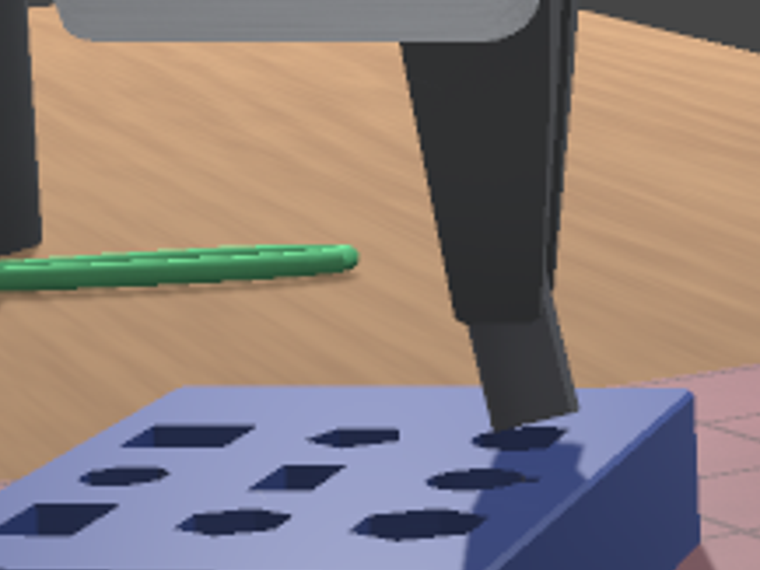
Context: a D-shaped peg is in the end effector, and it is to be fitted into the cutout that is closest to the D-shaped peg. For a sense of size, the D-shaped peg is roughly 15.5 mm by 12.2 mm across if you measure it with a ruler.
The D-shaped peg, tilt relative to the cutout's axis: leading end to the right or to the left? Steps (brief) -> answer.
Leading end at [545, 419]
10 mm back along its center line: [529, 351]
If it were straight, that would be at [542, 351]
The difference has a component of 13.0 px to the left
At about 7.03 px/mm, that's 13.0 / 7.03 = 1.8 mm
Its upper end leans asin(1.8 / 10) = 10° that way, so its leading end points to the right
Answer: right
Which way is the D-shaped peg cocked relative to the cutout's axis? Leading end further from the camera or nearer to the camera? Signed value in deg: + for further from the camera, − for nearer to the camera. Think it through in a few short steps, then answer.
If it were straight, the D-shaped peg would be seen about 78° from end-on
It's seen about 90° from end-on
Its upper end leans 90 - 78 = 12° further from the camera, so its leading end points nearer to the camera
Answer: -12
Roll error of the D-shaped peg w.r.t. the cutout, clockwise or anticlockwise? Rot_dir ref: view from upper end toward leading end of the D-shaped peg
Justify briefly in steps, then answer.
Across its leading end, its midline runs from [504, 429] to [587, 409]
Matched to the cutout, that would run from [506, 429] to [585, 410]
So it's rolled about 10° anticlockwise
Answer: anticlockwise
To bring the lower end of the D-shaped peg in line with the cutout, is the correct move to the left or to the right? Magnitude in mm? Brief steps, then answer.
Leading end at [545, 419], cutout at [526, 438]
Gap along the axis ≈ 4.0 mm
Pushed straight in, it lands at [547, 447]
Its miss has a component of 19.9 px to the right
Scale that way ≈ 6.97 px/mm
Offset = 19.9 / 6.97 = 2.9 mm
Answer: 2.9 mm left
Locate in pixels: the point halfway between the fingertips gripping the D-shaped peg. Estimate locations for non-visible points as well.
[505, 310]
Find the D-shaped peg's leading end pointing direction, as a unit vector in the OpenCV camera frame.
[0.23, 0.97, 0.00]
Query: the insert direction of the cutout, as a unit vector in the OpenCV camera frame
[0.05, 0.98, 0.19]
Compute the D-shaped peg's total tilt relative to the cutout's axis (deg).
15
